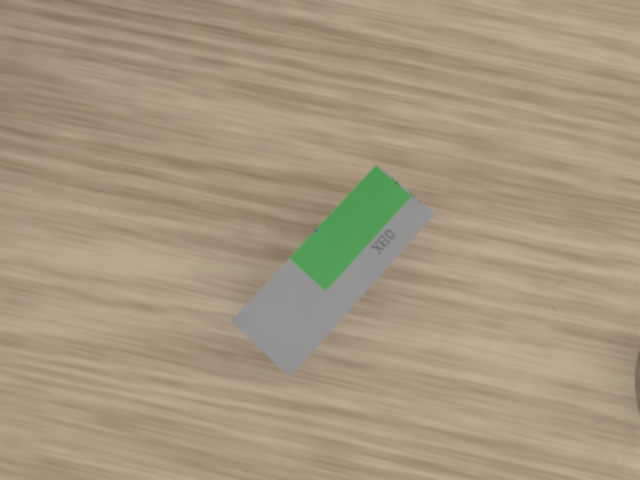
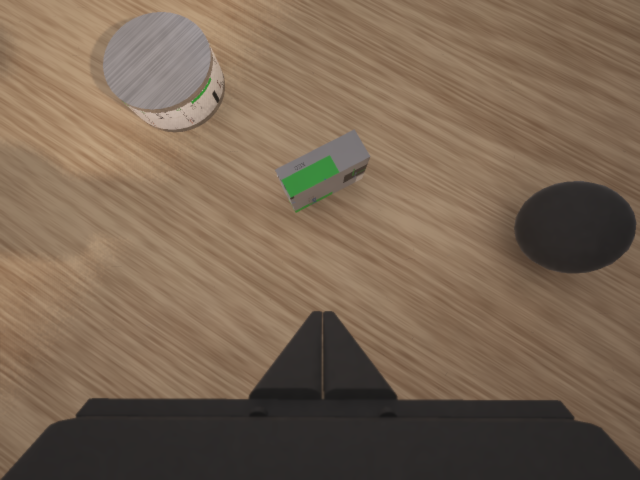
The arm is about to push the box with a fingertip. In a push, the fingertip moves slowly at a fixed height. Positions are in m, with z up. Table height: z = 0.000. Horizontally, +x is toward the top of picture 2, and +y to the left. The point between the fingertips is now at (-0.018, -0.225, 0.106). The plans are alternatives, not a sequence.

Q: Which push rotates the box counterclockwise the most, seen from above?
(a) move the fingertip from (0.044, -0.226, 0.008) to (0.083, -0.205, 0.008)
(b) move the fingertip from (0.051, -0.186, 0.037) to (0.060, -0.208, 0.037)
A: (b)

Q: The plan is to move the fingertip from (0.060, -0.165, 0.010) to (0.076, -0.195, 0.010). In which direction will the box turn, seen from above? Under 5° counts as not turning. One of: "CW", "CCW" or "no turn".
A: no turn

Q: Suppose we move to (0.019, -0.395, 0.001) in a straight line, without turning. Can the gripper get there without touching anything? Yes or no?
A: No

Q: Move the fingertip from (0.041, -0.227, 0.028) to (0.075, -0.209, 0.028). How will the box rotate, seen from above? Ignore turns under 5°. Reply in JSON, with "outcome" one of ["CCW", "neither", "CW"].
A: {"outcome": "CW"}

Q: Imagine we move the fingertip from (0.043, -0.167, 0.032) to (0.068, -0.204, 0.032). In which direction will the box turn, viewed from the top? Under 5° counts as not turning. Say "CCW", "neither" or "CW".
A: neither

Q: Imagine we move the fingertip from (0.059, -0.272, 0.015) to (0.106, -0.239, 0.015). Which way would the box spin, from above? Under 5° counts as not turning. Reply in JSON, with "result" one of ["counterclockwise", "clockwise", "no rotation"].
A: {"result": "counterclockwise"}

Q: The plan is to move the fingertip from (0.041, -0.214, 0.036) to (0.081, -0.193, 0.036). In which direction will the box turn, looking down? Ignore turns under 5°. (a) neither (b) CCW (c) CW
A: c

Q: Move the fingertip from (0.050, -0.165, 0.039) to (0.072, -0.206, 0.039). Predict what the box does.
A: It slides along with almost no turn.

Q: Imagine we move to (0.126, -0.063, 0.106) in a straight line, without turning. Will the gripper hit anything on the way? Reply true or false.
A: false
